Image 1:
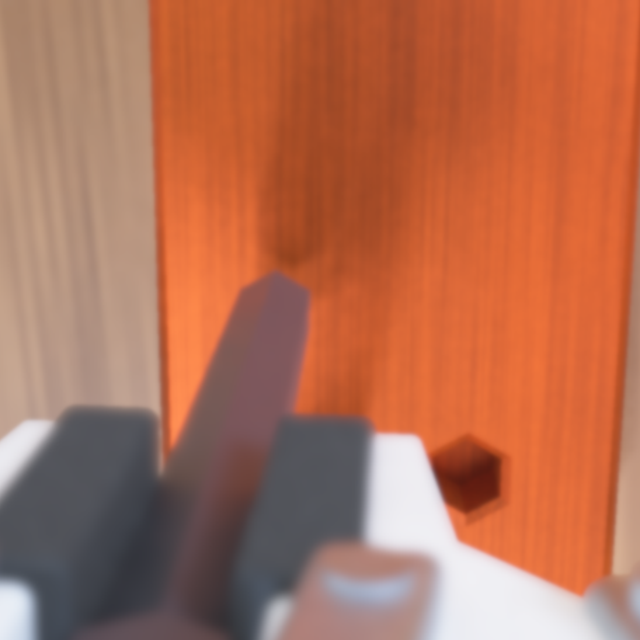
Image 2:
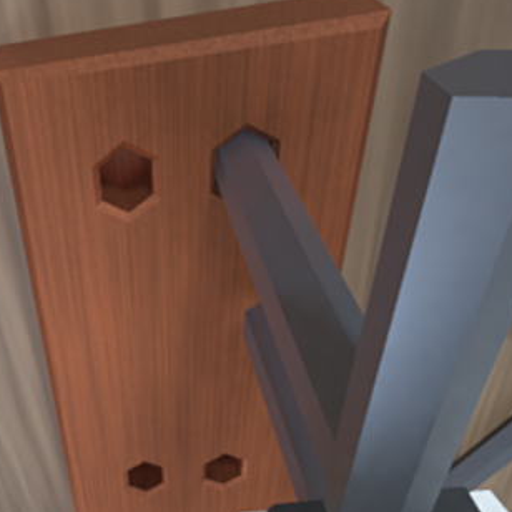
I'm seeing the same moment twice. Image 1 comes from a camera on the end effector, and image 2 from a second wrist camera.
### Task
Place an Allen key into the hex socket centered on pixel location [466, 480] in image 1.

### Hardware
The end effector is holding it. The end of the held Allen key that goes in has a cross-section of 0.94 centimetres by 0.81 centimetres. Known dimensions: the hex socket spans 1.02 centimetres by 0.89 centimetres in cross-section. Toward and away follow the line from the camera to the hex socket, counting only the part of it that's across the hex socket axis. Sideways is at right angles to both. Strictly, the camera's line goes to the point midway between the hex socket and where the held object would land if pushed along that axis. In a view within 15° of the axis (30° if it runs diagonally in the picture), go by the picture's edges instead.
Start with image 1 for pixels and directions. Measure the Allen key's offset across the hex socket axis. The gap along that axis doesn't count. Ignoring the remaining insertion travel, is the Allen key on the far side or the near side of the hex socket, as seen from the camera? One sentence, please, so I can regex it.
It is on the near side.
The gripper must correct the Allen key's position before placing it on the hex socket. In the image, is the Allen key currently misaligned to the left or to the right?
To the left
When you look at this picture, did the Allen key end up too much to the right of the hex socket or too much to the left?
left
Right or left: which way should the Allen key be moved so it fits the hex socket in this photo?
right
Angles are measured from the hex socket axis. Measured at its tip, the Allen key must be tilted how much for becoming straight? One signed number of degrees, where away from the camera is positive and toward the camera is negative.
+2.0°
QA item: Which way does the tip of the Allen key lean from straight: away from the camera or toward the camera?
The tip leans 2.0° toward the camera.
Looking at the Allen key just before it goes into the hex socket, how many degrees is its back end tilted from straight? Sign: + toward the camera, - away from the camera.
-2.0°
